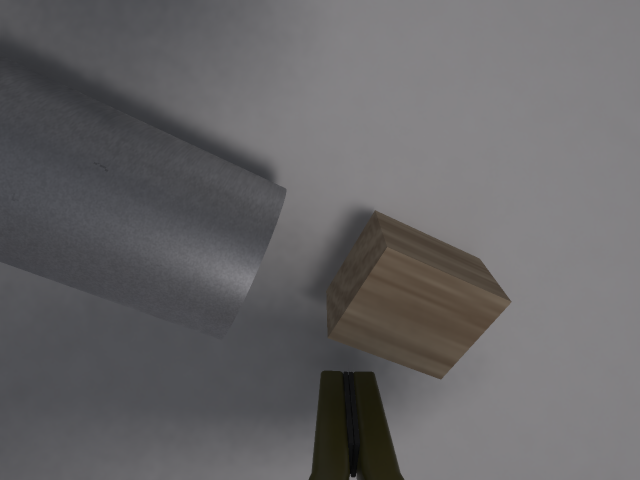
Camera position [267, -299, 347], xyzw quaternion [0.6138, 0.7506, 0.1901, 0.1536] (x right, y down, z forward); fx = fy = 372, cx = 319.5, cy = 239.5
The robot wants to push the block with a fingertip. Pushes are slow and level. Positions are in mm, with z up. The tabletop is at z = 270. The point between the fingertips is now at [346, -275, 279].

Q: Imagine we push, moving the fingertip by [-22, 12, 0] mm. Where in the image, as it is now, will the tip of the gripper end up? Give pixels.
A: [415, 332]

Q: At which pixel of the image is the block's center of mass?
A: [408, 295]

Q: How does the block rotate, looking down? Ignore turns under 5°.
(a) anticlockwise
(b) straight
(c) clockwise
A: a
